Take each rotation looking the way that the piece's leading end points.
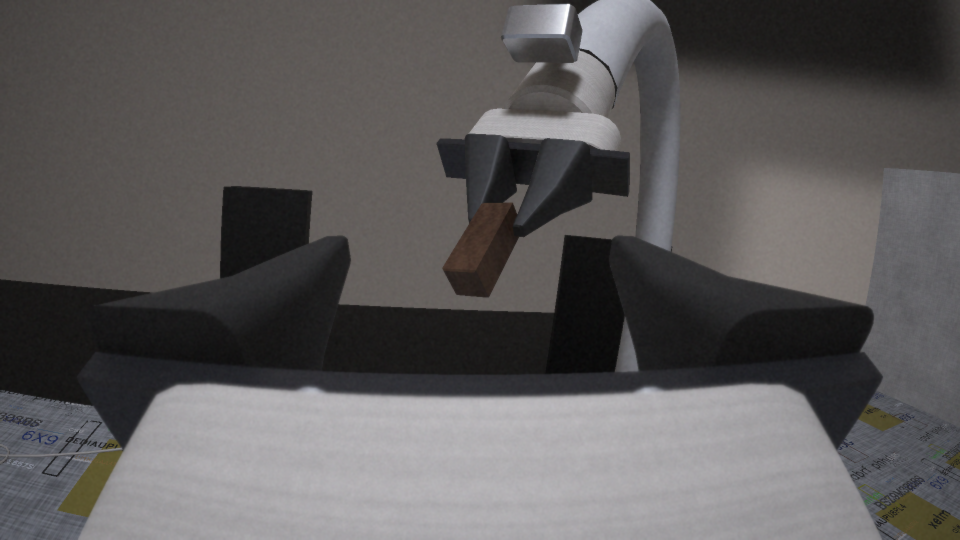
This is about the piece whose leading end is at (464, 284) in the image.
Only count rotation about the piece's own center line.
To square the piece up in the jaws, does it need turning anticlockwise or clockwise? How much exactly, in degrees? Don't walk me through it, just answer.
Anticlockwise, 9°

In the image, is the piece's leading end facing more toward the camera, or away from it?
Toward

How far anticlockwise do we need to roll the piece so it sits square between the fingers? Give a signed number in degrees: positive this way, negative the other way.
9
